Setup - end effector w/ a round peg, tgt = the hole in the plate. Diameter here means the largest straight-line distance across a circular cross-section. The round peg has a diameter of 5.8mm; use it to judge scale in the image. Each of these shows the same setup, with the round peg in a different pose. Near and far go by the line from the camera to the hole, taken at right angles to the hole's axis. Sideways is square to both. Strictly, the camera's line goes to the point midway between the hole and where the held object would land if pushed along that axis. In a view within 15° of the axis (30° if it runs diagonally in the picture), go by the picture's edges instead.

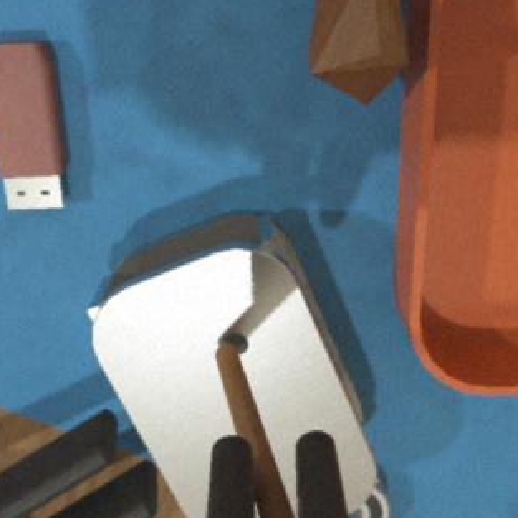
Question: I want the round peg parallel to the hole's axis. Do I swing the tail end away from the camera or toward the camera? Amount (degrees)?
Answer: Away, 1.6°
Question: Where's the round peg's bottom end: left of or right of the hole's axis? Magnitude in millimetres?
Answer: Left, 2 mm
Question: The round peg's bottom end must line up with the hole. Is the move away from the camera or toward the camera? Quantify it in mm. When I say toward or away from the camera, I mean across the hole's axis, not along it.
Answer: Toward, 1 mm

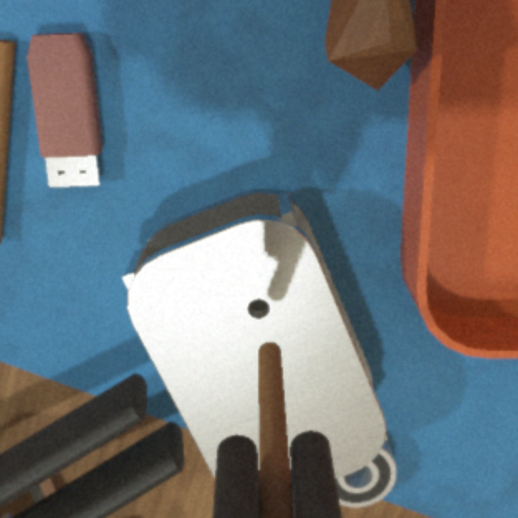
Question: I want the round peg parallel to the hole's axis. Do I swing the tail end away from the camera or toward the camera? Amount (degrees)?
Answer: Away, 0.7°
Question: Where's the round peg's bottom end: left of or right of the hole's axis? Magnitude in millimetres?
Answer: Right, 2 mm
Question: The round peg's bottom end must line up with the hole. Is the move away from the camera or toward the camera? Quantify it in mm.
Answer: Toward, 2 mm

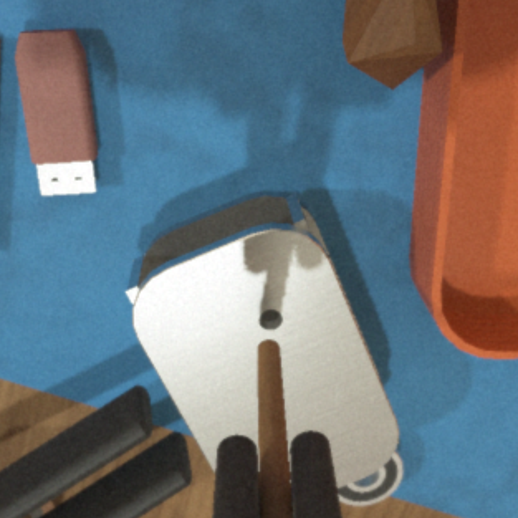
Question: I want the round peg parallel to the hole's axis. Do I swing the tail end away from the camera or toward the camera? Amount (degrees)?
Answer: Away, 3.4°
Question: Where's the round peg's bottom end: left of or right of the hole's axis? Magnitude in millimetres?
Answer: Left, 2 mm
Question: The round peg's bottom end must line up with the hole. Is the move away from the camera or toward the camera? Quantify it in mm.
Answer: Toward, 1 mm

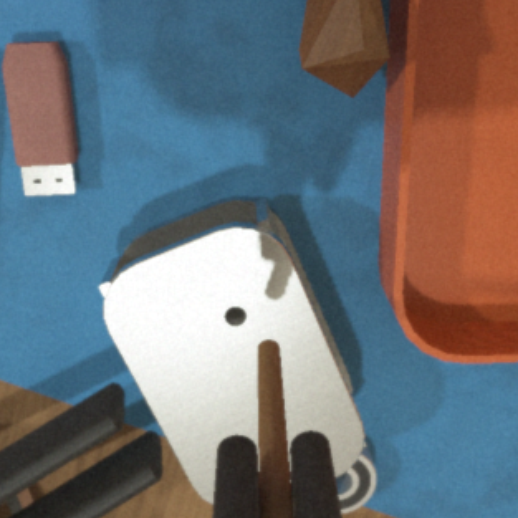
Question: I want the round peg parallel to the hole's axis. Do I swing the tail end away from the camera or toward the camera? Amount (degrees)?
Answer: Toward, 0.6°
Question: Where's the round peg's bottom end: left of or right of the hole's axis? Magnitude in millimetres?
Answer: Right, 8 mm
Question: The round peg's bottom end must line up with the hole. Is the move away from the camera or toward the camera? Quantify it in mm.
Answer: Away, 1 mm

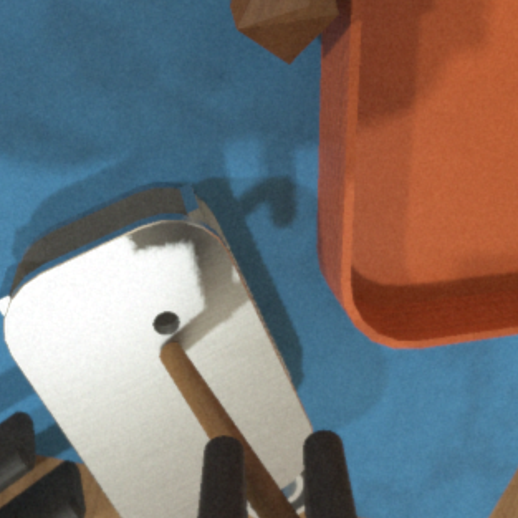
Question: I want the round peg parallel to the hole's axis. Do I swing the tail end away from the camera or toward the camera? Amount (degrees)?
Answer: Toward, 3.3°
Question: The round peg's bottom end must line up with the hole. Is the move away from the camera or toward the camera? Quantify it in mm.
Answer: Toward, 8 mm

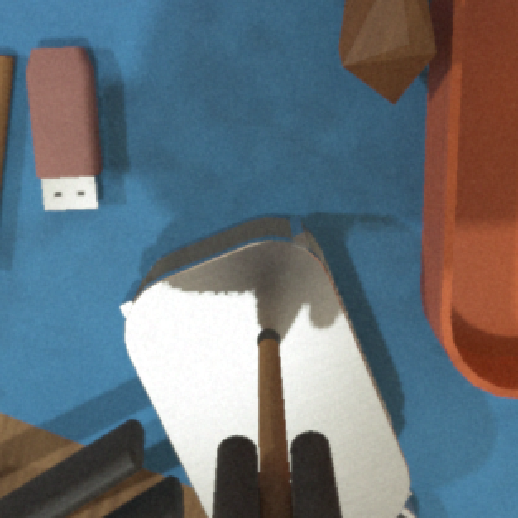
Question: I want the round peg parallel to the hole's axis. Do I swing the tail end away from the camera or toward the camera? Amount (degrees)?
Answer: Toward, 6.2°
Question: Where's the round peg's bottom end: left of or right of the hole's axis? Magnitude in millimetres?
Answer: 0 mm
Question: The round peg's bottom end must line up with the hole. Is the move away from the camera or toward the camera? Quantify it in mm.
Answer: Toward, 1 mm

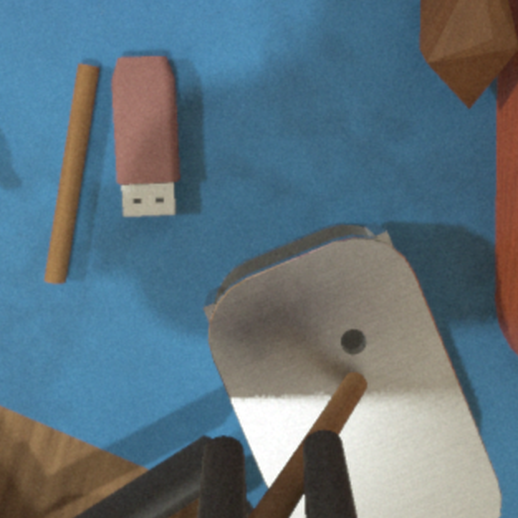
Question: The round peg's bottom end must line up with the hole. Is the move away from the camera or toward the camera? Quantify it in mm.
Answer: Toward, 9 mm

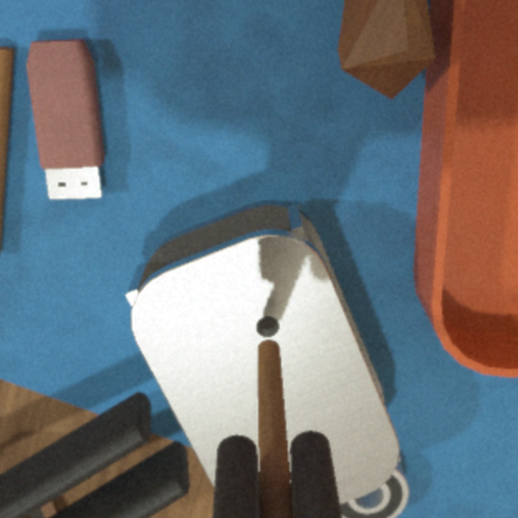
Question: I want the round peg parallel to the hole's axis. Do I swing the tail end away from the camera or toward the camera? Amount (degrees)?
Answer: 0.0°
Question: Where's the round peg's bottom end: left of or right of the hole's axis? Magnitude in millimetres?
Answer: 0 mm
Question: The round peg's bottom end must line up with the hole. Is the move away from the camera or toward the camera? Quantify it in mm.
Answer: 0 mm
